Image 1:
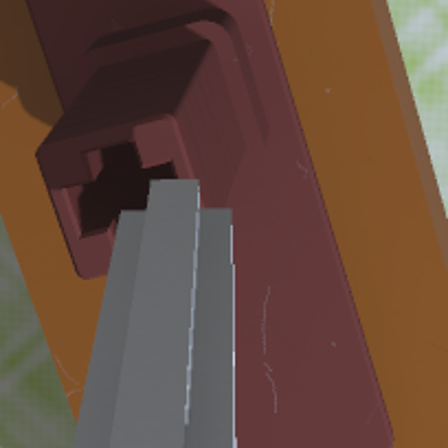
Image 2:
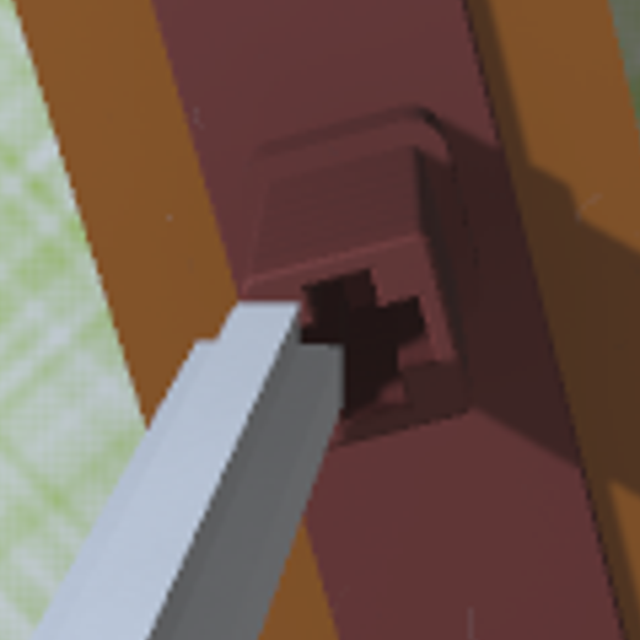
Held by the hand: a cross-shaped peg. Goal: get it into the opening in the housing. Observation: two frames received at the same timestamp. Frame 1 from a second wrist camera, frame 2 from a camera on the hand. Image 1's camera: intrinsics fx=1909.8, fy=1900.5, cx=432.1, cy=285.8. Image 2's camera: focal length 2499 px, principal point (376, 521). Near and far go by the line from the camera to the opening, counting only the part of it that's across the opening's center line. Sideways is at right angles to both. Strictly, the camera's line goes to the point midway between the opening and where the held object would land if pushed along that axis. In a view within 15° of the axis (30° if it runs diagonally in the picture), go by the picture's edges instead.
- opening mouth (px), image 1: (124, 199)
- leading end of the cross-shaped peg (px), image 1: (177, 231)
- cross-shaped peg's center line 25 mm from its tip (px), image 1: (169, 318)
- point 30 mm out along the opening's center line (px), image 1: (66, 309)
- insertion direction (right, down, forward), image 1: [0.00, -0.33, 0.94]
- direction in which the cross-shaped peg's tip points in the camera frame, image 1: [-0.10, -0.29, 0.95]
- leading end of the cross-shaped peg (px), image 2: (269, 372)
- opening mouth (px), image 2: (358, 348)
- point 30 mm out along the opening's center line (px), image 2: (354, 483)
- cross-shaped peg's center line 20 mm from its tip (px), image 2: (222, 476)
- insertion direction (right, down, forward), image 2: [0.00, -0.33, 0.94]
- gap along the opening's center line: 8 mm
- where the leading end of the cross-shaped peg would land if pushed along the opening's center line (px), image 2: (274, 340)
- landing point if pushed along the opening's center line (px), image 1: (188, 204)
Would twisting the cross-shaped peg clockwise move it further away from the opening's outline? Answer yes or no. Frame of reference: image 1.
Yes
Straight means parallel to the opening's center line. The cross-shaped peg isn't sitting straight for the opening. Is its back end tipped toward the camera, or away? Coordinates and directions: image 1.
Toward
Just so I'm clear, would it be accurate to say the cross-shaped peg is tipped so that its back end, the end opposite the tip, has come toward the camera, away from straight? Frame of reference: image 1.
Yes
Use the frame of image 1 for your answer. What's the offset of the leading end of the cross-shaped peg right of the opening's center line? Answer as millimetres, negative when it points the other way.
6
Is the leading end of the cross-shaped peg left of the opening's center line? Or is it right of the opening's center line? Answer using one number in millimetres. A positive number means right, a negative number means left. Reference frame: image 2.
-6
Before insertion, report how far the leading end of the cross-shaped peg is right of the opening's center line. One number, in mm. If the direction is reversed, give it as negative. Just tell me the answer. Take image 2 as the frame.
-6
